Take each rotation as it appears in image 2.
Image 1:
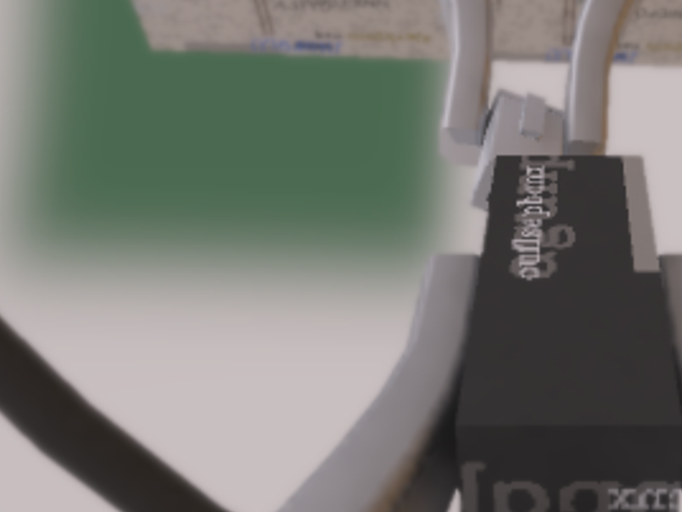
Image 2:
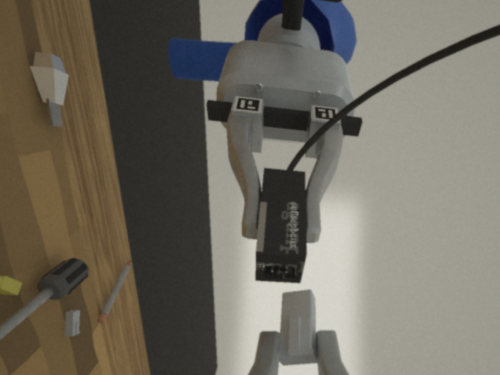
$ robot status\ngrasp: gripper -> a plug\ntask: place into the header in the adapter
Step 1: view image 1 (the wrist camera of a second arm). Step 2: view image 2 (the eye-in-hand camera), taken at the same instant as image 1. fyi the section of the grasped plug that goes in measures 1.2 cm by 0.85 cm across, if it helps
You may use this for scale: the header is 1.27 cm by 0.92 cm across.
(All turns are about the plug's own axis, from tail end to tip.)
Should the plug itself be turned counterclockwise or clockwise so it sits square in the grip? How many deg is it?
clockwise, 14.5°

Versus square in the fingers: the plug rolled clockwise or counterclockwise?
counterclockwise
